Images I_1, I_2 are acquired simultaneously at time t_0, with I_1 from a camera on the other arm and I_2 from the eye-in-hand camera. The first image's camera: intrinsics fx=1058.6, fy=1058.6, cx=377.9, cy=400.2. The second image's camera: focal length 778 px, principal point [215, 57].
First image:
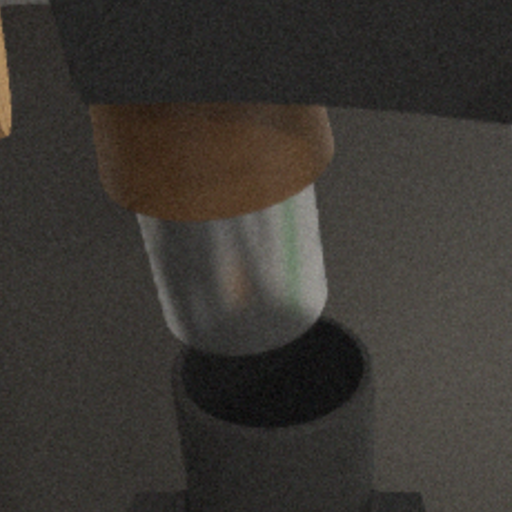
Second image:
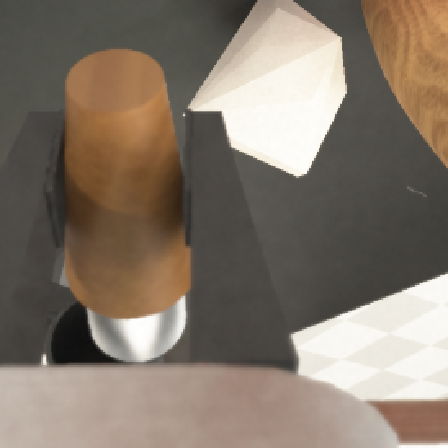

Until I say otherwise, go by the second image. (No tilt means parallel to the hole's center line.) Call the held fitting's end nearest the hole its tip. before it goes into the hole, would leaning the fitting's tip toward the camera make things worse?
yes
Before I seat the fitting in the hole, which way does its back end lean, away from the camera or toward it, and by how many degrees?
Away from the camera, by 4.8 degrees.
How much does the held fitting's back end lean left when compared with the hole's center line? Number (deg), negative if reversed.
0.4
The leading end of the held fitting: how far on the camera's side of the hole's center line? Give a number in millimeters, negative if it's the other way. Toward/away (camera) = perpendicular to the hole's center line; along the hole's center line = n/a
-1
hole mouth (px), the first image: [273, 366]
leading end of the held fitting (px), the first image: [246, 305]
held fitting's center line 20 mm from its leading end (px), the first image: [215, 146]
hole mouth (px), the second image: [103, 340]
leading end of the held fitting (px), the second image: [138, 319]
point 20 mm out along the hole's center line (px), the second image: [96, 287]
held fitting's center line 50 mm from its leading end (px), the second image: [120, 136]
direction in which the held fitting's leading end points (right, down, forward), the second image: [-0.01, 0.77, 0.64]
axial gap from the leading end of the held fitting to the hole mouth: 4 mm
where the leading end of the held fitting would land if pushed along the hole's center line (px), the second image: [138, 328]
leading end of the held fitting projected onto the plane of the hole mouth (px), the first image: [249, 331]
